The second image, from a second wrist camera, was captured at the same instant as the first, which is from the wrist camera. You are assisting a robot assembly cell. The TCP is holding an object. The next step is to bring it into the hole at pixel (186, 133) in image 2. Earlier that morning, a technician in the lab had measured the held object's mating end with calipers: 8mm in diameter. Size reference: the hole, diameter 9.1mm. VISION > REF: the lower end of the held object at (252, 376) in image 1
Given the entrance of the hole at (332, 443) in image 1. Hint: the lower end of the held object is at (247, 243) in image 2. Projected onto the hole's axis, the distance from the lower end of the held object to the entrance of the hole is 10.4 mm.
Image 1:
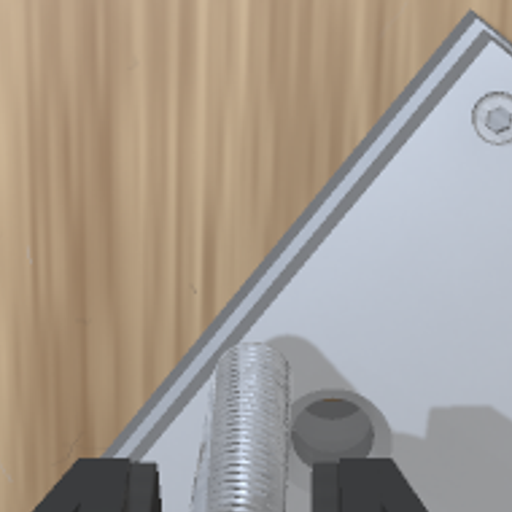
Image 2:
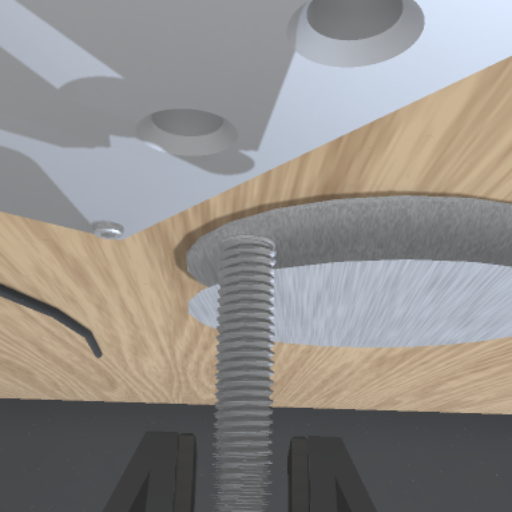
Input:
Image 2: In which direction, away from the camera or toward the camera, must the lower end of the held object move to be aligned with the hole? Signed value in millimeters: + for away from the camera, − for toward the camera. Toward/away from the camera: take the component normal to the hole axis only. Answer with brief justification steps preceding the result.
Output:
Image 2: tip at (247, 243), hole at (186, 133)
Image 1: tip at (252, 376), hole at (332, 443)
Let g be the gap along the axis, d the offset away from image 2's camera, and s the offset to the right in image 2
s ≈ 8.5 mm
In image 2 it looks 14.3 mm out along the axis: 0.9 g + 0.44 d - 0.02 s = 14.3
In image 1 it looks -6.7 mm out along the axis: 0.43 g - 0.9 d - 0.05 s = -6.7
Solving: g = 10.3 mm, d = 11.9 mm
So: -11.9
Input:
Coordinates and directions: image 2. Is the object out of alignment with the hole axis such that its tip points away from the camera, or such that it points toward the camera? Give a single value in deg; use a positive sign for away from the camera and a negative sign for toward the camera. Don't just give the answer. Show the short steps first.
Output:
If it were straight, the object would be seen about 72° from end-on
It's seen about 70° from end-on
Its back end leans 72 - 70 = 2° toward the camera, so its tip points away from the camera
So: 2
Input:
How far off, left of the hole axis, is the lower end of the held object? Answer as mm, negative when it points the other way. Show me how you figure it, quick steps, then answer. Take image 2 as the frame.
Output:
Tip at (247, 243), hole at (186, 133)
Gap along the axis ≈ 10.4 mm
Pushed straight in, it lands at (249, 174)
Its miss has a component of 63.6 px right
Scale that way ≈ 7.46 px/mm
Offset = 63.6 / 7.46 = 8.5 mm
So: -8.5
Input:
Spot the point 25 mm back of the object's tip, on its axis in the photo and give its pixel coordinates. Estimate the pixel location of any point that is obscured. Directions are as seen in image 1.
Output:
(238, 503)
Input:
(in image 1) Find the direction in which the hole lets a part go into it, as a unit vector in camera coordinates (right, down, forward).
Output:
[0.00, -0.31, 0.95]
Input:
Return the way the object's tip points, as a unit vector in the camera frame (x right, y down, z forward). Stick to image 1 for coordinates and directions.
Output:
[0.00, -0.34, 0.94]
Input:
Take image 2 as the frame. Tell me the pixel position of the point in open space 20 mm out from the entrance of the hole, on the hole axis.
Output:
(179, 287)
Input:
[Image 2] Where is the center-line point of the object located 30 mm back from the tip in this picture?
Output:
(242, 464)
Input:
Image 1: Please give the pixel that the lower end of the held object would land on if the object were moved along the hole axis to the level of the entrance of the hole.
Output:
(257, 338)
